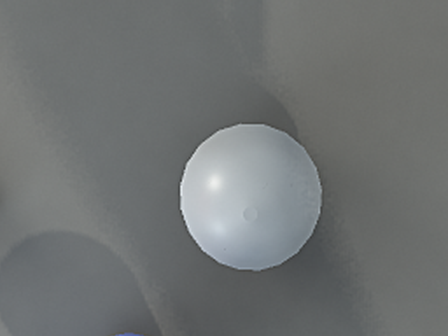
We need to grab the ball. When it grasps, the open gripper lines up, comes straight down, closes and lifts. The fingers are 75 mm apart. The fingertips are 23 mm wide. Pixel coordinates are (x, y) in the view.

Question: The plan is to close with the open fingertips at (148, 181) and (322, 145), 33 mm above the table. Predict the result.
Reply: It's held firmly, and lifts cleanly.
